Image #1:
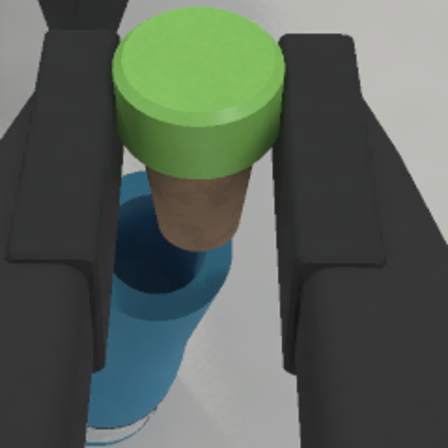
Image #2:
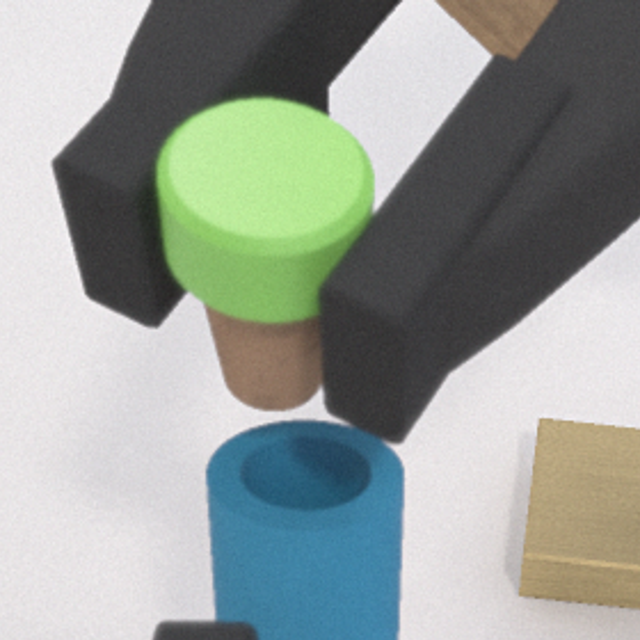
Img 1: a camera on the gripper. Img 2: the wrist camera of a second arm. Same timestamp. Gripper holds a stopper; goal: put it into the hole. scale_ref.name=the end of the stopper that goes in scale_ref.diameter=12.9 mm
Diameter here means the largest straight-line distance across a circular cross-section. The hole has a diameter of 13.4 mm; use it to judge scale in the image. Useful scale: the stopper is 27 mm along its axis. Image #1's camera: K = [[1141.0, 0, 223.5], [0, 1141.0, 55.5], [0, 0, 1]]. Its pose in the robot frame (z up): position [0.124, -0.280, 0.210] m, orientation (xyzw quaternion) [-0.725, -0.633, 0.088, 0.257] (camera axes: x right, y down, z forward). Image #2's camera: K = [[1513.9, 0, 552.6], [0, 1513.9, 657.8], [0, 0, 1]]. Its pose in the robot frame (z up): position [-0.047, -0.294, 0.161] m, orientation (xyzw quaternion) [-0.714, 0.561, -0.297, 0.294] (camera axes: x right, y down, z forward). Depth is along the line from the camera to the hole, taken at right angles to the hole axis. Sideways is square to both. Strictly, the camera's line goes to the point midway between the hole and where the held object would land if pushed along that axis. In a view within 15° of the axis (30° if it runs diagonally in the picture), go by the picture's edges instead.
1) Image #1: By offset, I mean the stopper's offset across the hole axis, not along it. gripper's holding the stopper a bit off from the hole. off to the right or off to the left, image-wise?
to the right
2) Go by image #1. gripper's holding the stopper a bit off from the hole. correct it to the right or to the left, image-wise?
to the left
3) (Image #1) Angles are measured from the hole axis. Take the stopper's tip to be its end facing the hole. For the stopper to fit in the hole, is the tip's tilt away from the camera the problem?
No
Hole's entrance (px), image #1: x=155, y=243
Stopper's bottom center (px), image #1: x=198, y=218
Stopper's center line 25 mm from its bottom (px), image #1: x=198, y=68
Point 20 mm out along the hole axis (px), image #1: x=181, y=182
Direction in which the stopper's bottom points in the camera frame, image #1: [-0.01, 0.73, 0.69]
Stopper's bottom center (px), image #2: x=273, y=372
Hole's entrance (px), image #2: x=306, y=472
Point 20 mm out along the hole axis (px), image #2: x=303, y=295
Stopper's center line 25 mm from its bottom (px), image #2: x=267, y=181
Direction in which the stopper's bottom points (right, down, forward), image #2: [-0.14, 0.48, 0.86]
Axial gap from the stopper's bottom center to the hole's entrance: 10.4 mm
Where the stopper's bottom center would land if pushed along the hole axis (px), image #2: x=276, y=460
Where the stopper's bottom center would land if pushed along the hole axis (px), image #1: x=184, y=247
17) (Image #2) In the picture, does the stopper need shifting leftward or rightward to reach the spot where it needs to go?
It needs shifting rightward.
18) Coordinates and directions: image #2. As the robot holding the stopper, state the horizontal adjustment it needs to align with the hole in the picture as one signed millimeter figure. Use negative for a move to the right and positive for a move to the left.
-3.1 mm
